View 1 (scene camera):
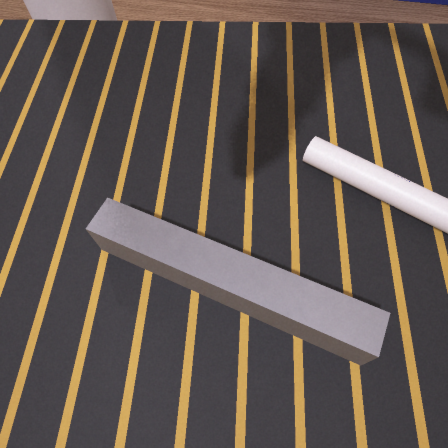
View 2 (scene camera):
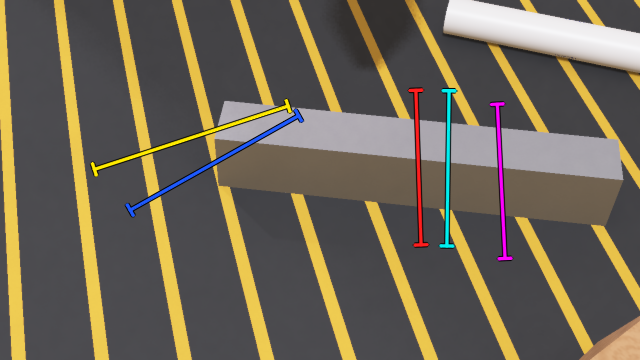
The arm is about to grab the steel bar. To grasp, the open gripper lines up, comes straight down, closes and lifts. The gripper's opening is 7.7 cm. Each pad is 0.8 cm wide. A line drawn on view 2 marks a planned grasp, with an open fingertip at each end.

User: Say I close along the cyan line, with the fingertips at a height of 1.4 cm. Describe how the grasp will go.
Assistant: It's held firmly, and lifts cleanly.
